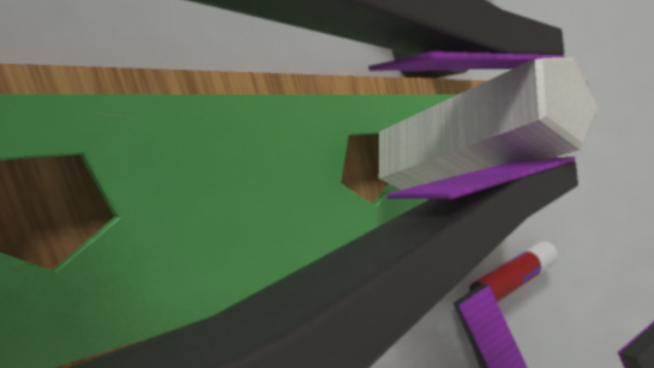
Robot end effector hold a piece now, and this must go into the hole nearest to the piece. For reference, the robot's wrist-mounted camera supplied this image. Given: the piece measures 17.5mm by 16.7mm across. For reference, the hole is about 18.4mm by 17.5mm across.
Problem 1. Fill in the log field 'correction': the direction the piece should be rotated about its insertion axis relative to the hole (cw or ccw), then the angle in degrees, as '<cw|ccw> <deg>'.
cw 3

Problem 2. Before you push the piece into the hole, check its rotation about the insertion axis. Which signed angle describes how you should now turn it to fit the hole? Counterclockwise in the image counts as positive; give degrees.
-3°

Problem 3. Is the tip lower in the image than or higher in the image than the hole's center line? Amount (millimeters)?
higher, 0.9 mm

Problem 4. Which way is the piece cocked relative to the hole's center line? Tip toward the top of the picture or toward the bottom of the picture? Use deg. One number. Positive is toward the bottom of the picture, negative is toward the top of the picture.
+11

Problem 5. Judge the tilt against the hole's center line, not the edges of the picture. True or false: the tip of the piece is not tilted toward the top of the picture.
True

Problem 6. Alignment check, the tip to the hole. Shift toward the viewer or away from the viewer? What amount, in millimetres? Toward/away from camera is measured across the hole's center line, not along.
toward, 1.2 mm

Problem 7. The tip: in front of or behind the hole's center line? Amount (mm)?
behind, 1.2 mm

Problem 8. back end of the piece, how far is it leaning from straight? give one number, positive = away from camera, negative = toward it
-7°

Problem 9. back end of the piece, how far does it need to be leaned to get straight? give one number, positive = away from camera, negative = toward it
+7°

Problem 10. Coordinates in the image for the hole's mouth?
(372, 166)

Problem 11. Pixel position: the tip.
(404, 160)

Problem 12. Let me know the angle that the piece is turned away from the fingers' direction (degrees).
83°

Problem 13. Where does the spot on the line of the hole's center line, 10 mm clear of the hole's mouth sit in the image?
(400, 164)

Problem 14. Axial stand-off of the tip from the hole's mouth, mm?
10.3 mm

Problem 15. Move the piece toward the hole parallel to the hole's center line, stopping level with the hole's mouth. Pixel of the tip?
(375, 162)

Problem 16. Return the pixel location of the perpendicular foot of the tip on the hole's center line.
(401, 164)

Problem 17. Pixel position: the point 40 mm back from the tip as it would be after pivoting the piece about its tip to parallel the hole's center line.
(549, 152)
